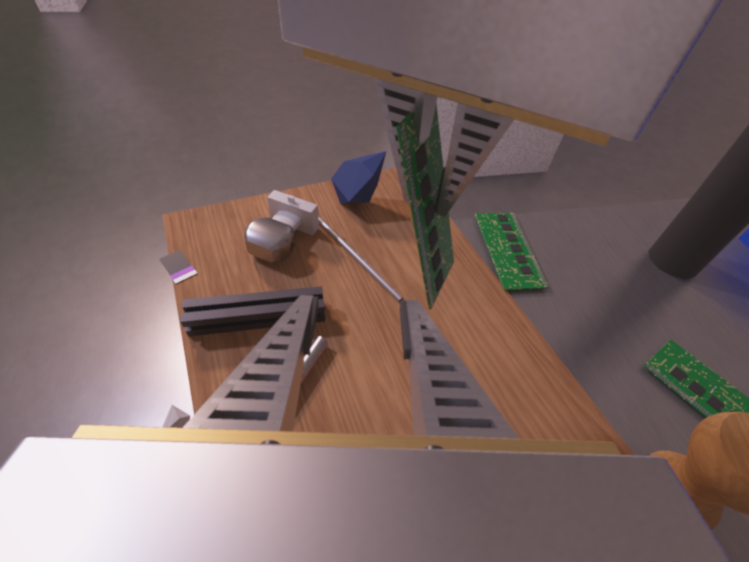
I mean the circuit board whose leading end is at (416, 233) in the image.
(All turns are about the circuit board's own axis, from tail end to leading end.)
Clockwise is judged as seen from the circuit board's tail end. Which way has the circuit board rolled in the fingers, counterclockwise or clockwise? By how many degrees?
Clockwise, 18.8°

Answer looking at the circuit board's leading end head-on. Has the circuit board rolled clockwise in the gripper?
No

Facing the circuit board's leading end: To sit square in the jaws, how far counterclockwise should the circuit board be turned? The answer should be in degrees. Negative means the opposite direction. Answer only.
-18.8

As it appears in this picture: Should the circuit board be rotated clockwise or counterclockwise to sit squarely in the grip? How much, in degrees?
Clockwise, 18.8°
